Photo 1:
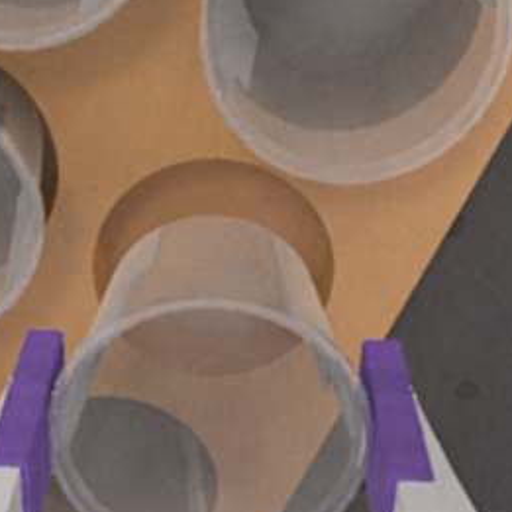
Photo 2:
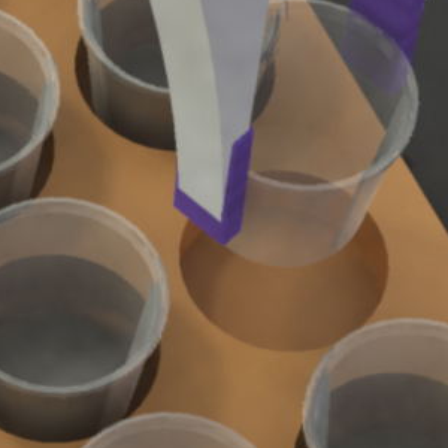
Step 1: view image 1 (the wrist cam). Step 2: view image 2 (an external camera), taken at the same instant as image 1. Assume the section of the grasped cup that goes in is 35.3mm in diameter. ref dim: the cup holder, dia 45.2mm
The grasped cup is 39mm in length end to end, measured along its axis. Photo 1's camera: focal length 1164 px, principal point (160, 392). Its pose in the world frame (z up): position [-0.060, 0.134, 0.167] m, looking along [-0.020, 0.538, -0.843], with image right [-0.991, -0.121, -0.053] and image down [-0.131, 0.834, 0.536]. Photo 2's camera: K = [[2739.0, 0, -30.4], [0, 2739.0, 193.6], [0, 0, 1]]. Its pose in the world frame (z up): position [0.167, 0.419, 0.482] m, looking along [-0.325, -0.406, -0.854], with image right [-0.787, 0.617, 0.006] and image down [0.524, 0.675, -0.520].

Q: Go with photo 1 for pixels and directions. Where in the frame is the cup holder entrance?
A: (212, 273)
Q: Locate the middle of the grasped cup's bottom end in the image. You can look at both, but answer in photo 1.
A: (211, 311)
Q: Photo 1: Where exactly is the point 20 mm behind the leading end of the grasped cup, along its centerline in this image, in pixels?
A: (209, 373)
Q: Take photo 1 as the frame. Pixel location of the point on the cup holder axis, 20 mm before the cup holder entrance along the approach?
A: (210, 325)
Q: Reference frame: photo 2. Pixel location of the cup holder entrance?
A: (283, 259)
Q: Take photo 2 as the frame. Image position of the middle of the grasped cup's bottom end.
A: (280, 193)
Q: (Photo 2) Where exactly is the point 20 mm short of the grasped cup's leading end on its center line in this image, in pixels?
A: (291, 142)
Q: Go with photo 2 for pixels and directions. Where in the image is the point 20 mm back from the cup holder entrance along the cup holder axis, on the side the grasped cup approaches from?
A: (293, 211)
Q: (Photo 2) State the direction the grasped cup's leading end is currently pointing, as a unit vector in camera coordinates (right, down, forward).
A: [-0.01, 0.52, 0.85]
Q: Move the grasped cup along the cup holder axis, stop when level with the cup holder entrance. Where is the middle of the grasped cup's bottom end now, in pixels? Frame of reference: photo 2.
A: (270, 247)
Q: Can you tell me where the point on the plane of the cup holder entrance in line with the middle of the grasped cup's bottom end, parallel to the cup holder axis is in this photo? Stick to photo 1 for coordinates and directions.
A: (213, 254)
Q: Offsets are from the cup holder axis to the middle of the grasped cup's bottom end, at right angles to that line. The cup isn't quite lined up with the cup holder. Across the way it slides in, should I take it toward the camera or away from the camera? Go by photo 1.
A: away
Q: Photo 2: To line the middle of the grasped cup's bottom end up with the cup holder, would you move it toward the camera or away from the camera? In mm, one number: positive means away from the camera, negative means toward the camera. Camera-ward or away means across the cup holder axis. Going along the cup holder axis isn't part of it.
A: -2.1
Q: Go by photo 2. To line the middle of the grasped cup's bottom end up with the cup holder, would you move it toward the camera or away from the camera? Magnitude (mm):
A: 2.1 mm toward
